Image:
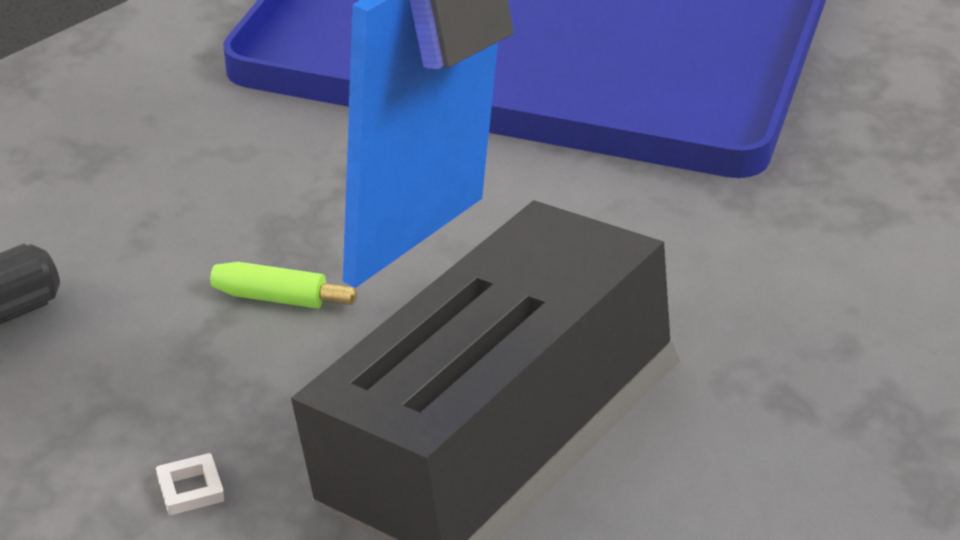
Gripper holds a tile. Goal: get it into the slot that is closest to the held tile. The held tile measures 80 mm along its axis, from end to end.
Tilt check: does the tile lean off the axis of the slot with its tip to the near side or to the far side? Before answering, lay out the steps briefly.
If it were straight, the tile would be seen about 57° from end-on
It's seen about 52° from end-on
Its back end leans 57 - 52 = 5° to the near side, so its tip points to the far side
Final answer: Far side

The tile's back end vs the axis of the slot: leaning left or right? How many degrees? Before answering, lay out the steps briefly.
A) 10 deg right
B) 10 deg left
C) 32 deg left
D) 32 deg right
Tip at (414, 239)
30 mm back along its center line: (421, 144)
If it were straight, that would be at (398, 140)
The difference has a component of 21.7 px right
At about 4.01 px/mm, that's 21.7 / 4.01 = 5.4 mm
Its back end leans asin(5.4 / 30) = 10° that way, so its tip points left
Final answer: A

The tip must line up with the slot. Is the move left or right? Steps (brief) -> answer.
Tip at (414, 239), slot at (424, 331)
Gap along the axis ≈ 28.5 mm
Pushed straight in, it lands at (429, 326)
Its miss has a component of 5.6 px right
Scale that way ≈ 3.73 px/mm
Offset = 5.6 / 3.73 = 1.5 mm
Final answer: Left

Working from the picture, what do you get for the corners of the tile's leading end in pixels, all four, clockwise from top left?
(342, 282), (470, 193), (482, 199), (354, 289)

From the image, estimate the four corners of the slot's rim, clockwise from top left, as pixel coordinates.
(350, 382), (476, 277), (493, 283), (367, 389)

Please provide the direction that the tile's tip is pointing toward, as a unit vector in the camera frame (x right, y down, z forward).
[-0.08, 0.78, 0.63]

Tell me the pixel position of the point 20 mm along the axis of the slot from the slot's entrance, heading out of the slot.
(414, 270)

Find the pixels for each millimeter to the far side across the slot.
2.2
